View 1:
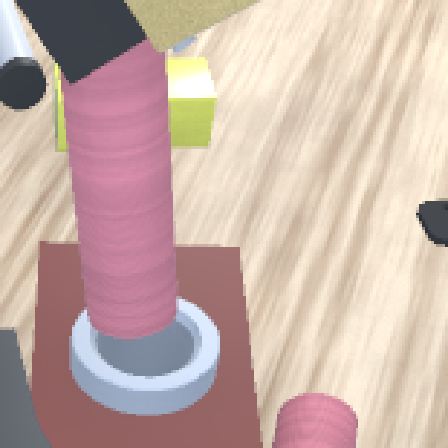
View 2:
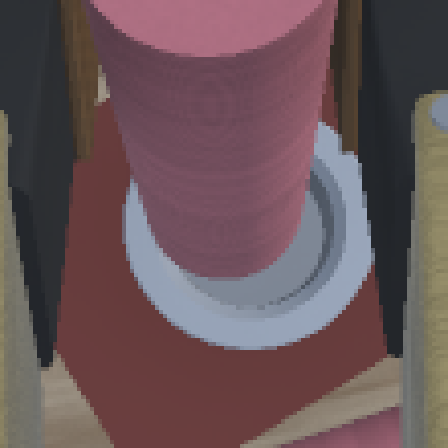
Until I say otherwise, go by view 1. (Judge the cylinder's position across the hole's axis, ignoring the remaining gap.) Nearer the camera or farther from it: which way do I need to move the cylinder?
Farther from it.

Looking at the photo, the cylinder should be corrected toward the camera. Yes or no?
No

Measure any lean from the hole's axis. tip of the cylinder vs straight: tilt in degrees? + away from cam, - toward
-3.9°

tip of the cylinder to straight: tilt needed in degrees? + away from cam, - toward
+3.9°

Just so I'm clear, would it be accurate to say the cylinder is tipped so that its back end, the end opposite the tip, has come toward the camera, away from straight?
No

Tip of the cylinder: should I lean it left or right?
Left.

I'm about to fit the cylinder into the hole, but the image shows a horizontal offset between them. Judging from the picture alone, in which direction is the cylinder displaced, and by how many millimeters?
Left, 4.4 mm.
